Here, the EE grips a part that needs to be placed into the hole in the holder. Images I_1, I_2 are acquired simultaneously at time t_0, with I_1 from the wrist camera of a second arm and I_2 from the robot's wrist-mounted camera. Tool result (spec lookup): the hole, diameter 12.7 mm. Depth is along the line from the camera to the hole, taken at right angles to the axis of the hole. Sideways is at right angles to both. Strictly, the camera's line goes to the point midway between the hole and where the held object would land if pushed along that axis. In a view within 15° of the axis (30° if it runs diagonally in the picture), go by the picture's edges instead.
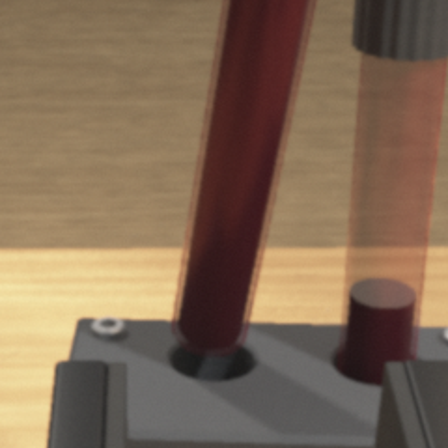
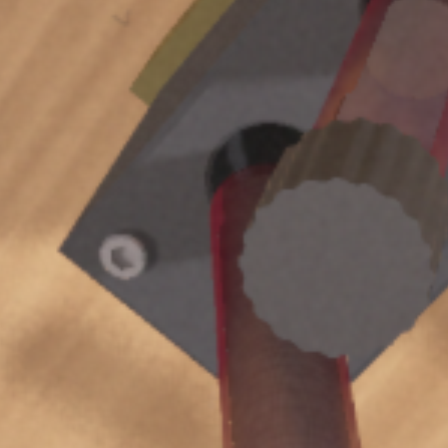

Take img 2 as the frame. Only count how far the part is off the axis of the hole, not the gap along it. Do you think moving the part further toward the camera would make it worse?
No

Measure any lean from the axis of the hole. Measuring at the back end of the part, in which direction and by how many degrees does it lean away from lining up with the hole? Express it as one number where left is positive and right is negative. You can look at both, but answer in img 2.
-12°
